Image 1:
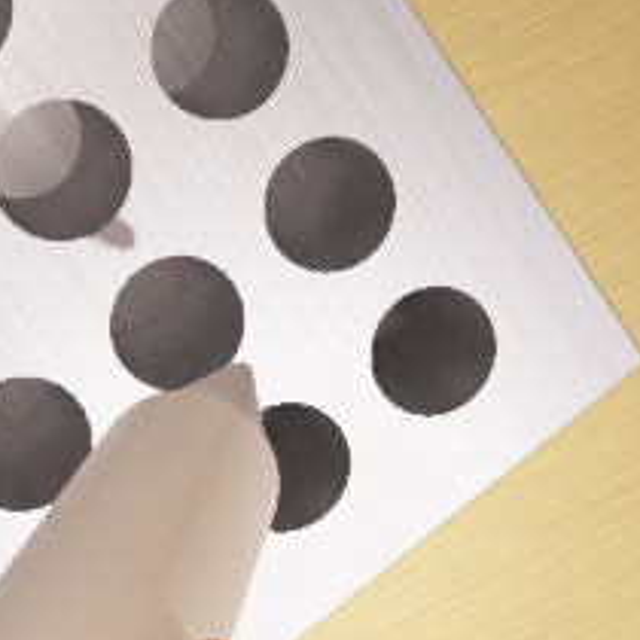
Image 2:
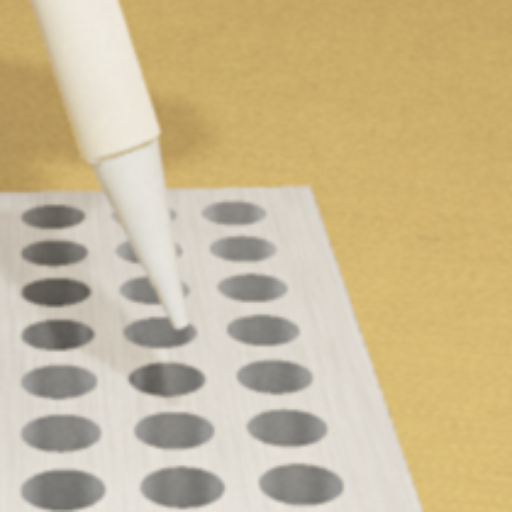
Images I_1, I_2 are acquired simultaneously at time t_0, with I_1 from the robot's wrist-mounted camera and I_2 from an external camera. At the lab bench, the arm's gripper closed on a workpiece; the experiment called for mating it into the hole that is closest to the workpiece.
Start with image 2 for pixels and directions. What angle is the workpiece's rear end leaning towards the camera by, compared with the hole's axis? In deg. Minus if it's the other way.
-12
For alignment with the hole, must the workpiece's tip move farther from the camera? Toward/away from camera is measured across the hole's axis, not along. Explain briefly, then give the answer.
Image 2: tip at [180, 326], hole at [174, 430]
Image 1: tip at [241, 373], hole at [177, 323]
Let g be the gap along the axis, d the offset away from image 2's camera, and s the offset to the right in image 2
s ≈ 0.9 mm
In image 2 it looks 17.1 mm out along the axis: 0.88 g + 0.48 d = 17.1
In image 1 it looks 7.0 mm out along the axis: 0.3 g - 0.93 d + 0.22 s = 7.0
Solving: g = 19.9 mm, d = -0.9 mm
Final answer: yes
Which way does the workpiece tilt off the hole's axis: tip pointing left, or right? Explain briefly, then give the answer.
Tip at [180, 326]
50 mm back along its center line: [84, 33]
If it were straight, that would be at [184, 30]
The difference has a component of 101.2 px left
At about 6.43 px/mm, that's 101.2 / 6.43 = 15.7 mm
Its rear end leans asin(15.7 / 50) = 18° that way, so its tip points right
Final answer: right
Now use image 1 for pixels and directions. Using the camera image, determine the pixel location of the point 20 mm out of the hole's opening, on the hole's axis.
[227, 371]
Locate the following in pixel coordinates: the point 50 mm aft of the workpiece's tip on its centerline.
[138, 572]
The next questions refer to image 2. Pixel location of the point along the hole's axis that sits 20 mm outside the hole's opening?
[175, 323]
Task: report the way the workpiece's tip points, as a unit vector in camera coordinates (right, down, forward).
[0.31, 0.92, 0.24]
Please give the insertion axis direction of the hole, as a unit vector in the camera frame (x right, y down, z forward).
[0.01, 0.89, 0.46]
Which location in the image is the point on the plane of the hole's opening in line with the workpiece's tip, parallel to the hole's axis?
[179, 433]
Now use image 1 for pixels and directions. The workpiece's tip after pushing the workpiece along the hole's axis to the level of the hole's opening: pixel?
[189, 326]
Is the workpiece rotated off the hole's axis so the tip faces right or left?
right
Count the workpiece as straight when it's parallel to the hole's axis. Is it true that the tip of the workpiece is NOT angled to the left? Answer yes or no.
yes
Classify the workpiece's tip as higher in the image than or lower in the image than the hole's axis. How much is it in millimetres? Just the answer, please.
lower, 0.3 mm
